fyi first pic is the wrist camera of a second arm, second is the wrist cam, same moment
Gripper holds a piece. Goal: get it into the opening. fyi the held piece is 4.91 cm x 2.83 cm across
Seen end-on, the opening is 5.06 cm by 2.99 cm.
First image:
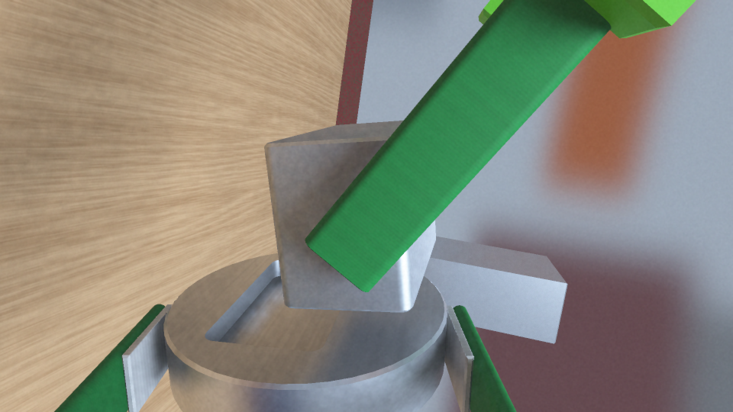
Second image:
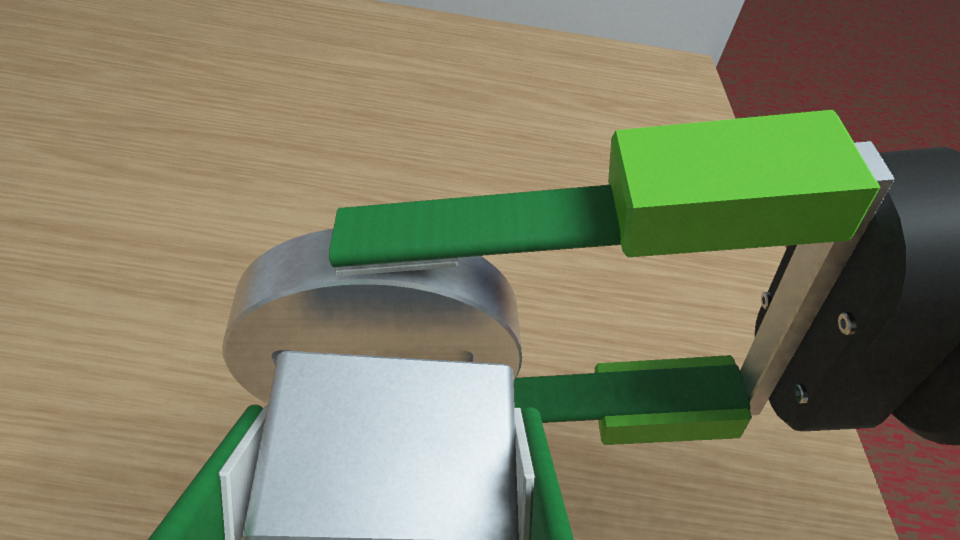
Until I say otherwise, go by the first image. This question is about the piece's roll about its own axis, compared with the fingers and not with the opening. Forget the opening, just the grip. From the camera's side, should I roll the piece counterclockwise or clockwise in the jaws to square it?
counterclockwise
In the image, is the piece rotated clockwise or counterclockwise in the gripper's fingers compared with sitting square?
clockwise
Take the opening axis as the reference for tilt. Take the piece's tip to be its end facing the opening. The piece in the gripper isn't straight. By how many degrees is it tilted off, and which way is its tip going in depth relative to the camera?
3°, tip toward the camera
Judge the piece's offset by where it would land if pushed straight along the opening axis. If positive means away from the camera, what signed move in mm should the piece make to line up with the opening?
+12.1 mm
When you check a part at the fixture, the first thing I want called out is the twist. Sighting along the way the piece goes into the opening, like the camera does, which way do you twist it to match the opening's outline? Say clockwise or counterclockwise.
counterclockwise
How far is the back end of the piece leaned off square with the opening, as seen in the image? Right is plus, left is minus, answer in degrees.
-5°
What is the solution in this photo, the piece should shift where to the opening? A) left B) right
A
